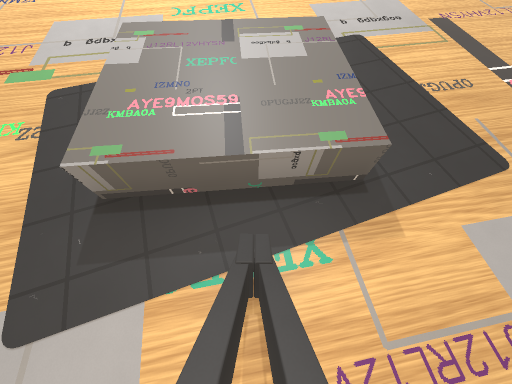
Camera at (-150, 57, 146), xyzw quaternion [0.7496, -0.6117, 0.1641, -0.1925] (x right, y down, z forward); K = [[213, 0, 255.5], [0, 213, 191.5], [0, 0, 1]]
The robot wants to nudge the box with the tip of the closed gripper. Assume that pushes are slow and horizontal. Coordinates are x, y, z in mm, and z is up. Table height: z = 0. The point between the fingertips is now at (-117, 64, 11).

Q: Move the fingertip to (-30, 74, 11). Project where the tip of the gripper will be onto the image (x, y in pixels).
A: (262, 144)

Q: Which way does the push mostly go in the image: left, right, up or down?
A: up

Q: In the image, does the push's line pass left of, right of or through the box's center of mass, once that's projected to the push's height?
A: Right of it

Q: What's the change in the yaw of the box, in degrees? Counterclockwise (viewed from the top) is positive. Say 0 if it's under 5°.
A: 6
